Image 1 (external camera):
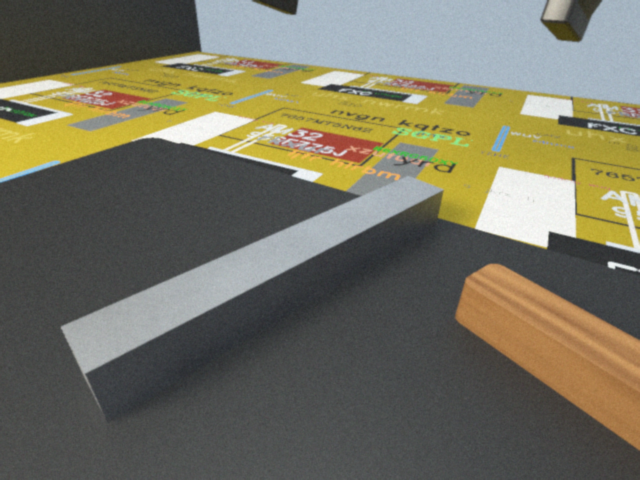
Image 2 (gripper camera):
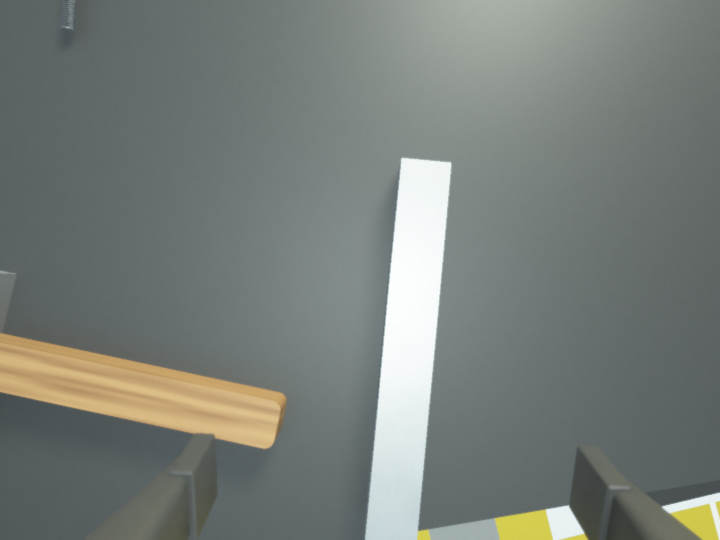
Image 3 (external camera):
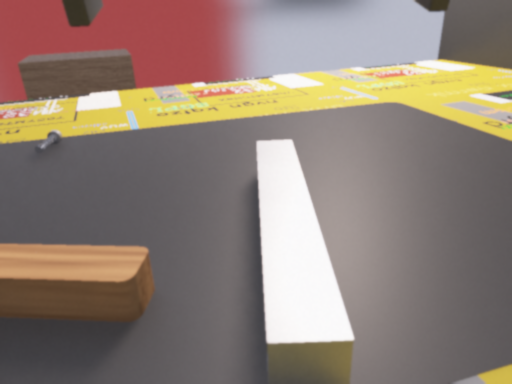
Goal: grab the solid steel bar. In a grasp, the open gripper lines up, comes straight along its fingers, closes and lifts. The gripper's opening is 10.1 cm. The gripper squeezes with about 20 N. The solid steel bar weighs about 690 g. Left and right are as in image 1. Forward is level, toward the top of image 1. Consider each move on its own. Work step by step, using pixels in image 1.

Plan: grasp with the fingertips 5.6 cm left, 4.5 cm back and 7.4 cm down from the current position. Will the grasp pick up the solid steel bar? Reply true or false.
Open fingertips: [134, 224] and [317, 369]
Their height above the table: 2.8 cm
Way in: clear.
Between the pads: nothing. They close 0.4 cm short of it.
Answer: false

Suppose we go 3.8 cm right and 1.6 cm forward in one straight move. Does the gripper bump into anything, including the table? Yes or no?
Path of the gripper's tip: [383, 17] to [483, 17]
Height above the table: 10.2 cm to 10.2 cm
Nothing is in the way.
Answer: No

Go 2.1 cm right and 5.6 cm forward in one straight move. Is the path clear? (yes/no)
Path of the gripper's tip: [383, 17] to [413, 9]
Height above the table: 10.2 cm to 10.2 cm
Nothing is in the way.
Answer: yes
